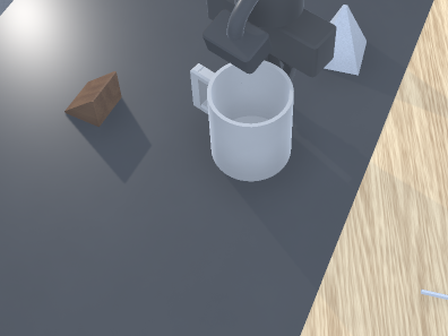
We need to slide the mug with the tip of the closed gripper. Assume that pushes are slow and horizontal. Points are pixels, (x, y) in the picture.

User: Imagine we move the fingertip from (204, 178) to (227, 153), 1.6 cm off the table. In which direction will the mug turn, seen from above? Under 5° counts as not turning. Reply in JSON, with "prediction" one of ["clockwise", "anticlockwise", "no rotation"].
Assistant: {"prediction": "no rotation"}
